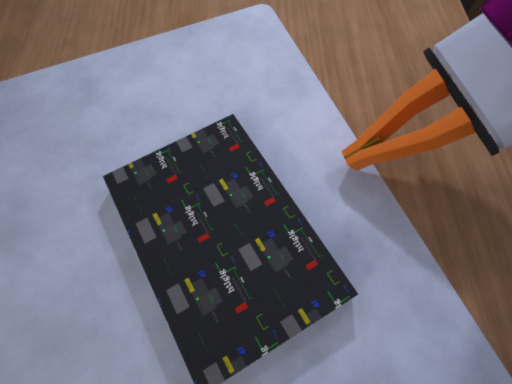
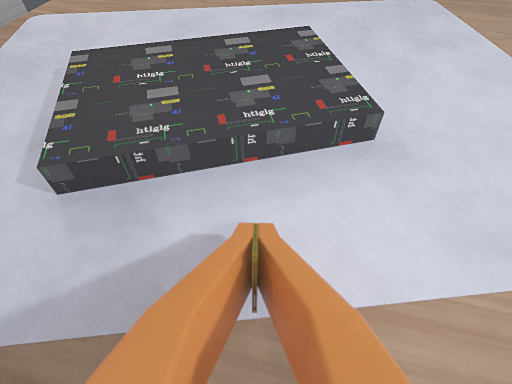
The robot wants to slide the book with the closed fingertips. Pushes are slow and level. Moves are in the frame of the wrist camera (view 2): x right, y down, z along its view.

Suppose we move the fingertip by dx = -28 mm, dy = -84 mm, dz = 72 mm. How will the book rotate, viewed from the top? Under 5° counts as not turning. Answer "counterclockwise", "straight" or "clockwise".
straight

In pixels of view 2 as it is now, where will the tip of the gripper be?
[216, 109]
